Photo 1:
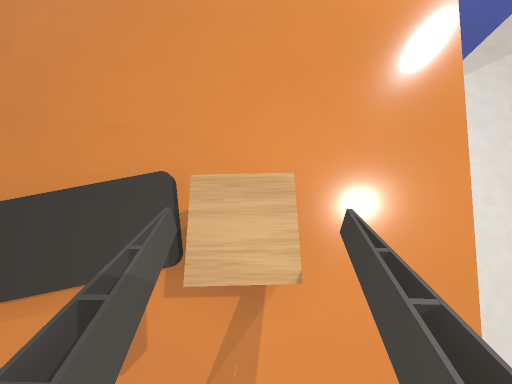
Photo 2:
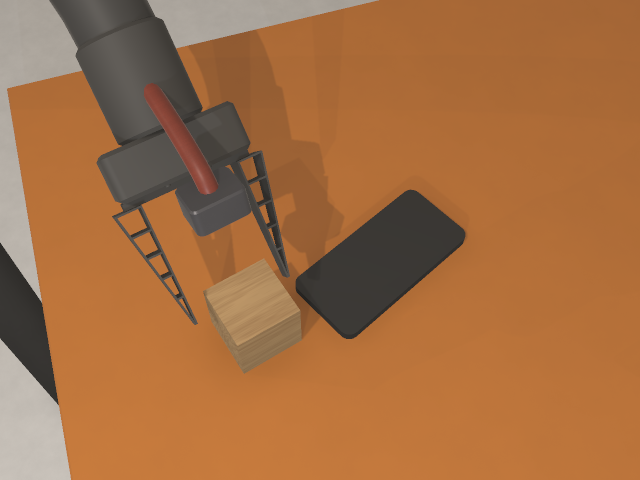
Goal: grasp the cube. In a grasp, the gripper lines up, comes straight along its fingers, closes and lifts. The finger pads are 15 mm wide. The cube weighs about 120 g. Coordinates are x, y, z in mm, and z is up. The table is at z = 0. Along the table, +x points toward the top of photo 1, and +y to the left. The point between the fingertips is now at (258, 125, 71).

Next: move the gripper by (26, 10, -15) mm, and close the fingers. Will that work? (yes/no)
yes
